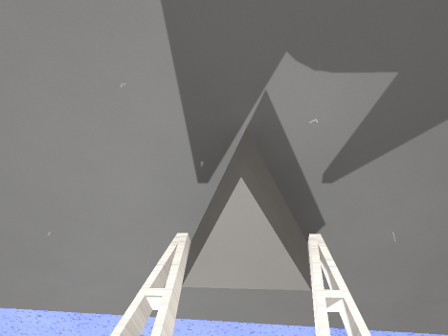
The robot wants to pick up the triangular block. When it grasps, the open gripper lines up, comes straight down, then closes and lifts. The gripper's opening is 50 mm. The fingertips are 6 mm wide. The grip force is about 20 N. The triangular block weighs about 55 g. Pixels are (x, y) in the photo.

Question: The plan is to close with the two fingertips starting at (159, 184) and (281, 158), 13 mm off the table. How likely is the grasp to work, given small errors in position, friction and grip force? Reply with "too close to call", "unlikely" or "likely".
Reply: too close to call
